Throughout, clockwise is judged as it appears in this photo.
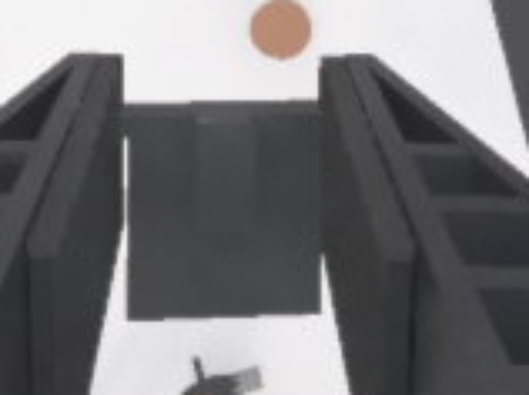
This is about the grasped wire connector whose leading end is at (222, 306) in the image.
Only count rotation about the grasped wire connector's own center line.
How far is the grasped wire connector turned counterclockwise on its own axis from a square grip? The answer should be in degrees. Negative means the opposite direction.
4
